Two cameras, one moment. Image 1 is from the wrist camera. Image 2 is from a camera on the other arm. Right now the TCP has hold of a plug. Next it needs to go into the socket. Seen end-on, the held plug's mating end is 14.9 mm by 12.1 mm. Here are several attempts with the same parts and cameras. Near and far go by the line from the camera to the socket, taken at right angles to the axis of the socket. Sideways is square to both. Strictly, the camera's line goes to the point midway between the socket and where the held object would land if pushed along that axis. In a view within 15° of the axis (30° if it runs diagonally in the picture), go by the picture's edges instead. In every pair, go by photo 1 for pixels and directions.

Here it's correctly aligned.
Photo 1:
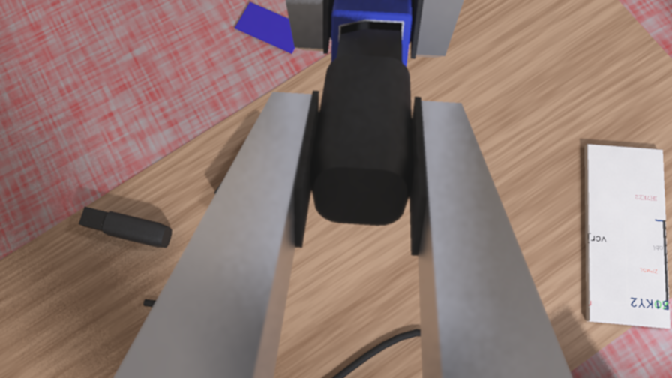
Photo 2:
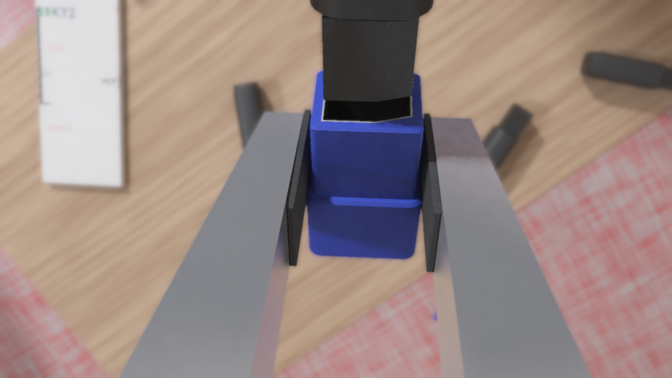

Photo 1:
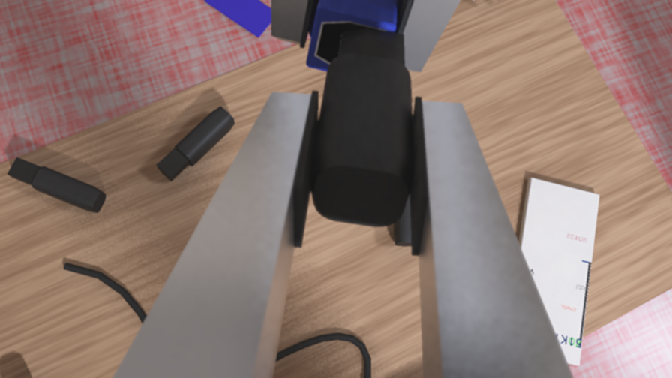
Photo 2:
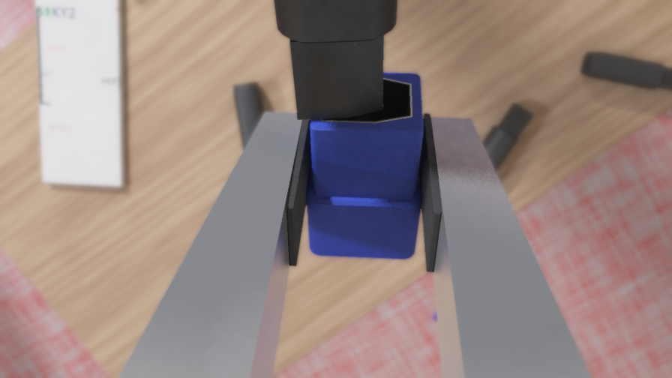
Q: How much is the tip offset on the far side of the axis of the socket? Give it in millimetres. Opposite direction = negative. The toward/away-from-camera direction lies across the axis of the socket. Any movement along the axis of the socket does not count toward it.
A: +0.3
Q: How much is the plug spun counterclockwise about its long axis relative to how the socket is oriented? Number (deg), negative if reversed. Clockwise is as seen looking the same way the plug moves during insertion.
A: +5
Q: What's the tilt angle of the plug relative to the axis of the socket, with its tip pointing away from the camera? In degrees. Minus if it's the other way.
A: 0
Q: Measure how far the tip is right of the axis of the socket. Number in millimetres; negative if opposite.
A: +5.1
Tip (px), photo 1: (369, 51)
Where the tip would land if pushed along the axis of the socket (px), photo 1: (369, 51)

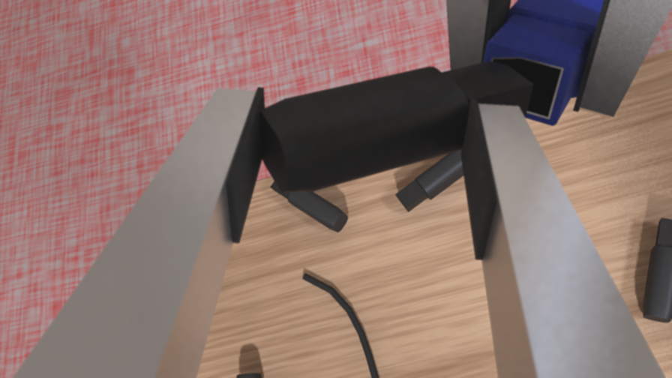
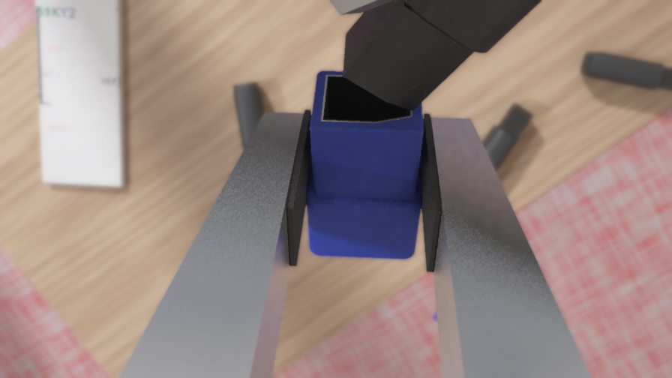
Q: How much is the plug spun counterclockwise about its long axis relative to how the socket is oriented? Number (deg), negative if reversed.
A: 0
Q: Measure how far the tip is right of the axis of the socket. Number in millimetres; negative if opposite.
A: -1.6
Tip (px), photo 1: (507, 92)
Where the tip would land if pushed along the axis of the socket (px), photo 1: (514, 82)

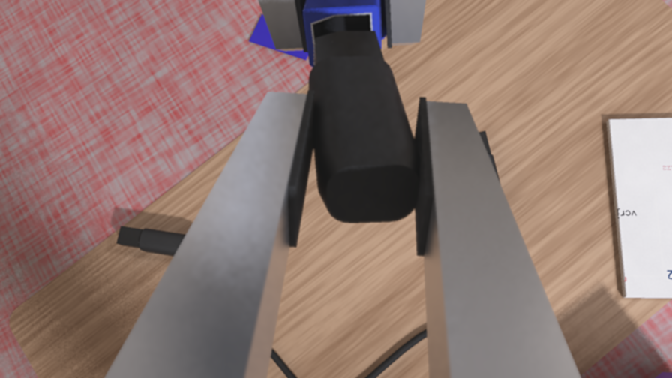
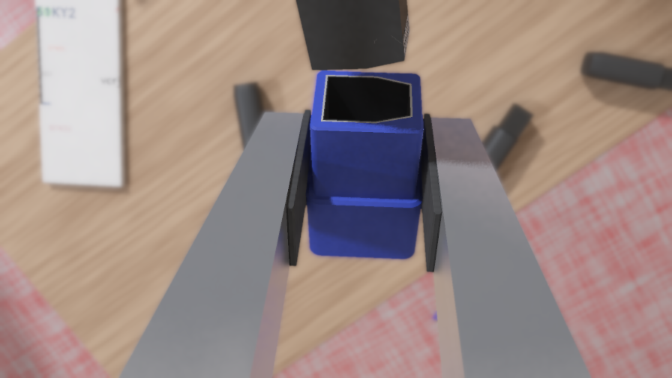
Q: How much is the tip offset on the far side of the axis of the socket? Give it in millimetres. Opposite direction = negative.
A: -1.6
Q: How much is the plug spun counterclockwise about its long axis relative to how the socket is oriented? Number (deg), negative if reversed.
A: -7
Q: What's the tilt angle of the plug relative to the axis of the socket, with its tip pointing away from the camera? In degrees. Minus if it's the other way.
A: +2
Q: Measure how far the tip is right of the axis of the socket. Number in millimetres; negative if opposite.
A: +0.8
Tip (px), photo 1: (343, 53)
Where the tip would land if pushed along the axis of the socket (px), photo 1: (346, 32)

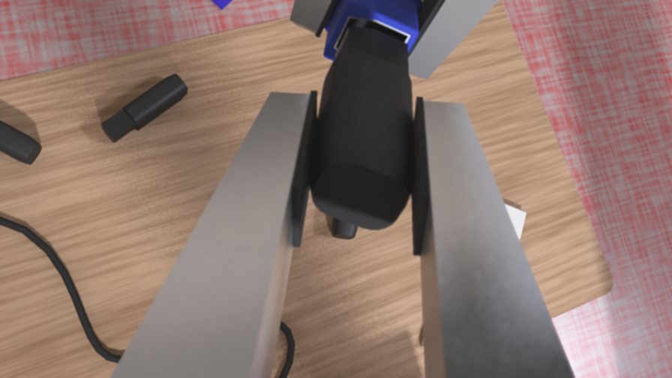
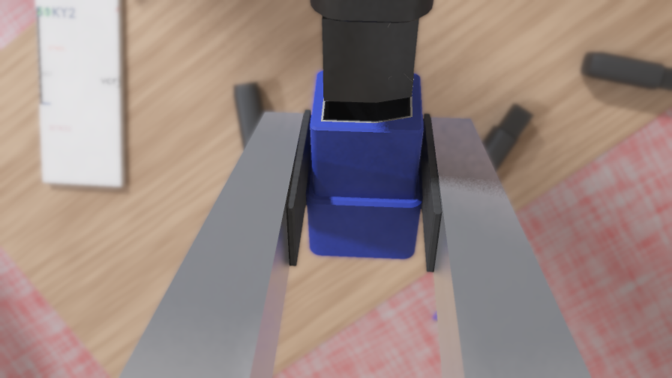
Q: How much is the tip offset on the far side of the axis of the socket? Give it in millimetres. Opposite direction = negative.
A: 0.0
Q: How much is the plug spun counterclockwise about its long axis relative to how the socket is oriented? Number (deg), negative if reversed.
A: 0
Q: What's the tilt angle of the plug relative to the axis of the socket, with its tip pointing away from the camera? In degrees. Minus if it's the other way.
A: 0
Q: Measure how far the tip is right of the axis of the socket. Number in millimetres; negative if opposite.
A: 0.0
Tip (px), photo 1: (369, 51)
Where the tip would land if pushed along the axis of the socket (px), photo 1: (370, 44)
